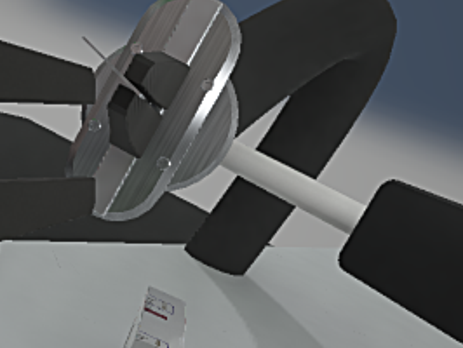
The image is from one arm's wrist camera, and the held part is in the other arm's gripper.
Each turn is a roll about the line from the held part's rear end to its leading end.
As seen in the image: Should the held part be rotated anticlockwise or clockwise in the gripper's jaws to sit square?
anticlockwise

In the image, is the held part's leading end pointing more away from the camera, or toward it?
toward
